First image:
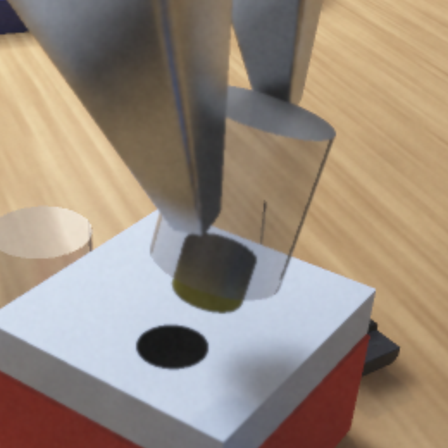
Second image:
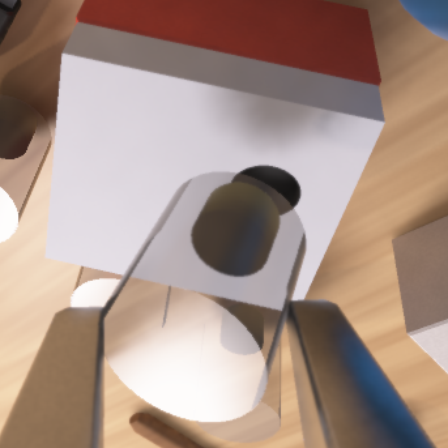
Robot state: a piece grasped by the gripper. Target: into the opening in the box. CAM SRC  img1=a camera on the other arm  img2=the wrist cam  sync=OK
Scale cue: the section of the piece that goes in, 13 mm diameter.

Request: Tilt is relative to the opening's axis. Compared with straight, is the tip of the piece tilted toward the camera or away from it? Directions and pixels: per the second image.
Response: The tip is tilted 9° away from the camera.

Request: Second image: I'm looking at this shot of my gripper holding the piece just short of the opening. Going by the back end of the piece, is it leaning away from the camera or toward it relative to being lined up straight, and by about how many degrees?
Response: Toward the camera, 9°

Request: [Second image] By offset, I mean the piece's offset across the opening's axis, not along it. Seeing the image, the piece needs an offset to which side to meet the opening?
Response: The right

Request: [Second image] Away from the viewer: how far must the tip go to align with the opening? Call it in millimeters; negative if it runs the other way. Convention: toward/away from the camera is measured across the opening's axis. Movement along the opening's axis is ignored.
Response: 4.7

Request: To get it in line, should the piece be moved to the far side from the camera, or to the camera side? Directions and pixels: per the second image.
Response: To the far side from the camera, 4.7 mm.

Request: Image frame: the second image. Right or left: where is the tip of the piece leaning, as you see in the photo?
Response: right

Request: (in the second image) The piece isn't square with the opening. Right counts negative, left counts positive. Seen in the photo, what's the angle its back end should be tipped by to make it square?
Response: -12°
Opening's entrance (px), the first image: x=172, y=346
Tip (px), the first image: x=206, y=294
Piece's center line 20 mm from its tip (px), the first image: x=239, y=189
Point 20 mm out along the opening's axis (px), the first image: x=175, y=252
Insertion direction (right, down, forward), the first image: [-0.04, 0.78, 0.63]
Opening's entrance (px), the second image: x=264, y=192
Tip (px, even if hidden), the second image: x=243, y=213
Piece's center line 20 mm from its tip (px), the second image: x=208, y=289
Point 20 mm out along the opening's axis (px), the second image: x=261, y=276
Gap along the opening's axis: 10.6 mm
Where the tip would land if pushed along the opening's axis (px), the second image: x=246, y=172
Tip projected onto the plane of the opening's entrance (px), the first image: x=203, y=342

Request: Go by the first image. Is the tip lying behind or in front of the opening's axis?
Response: Behind

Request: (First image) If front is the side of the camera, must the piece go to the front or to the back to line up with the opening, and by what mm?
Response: To the front, 1.5 mm.
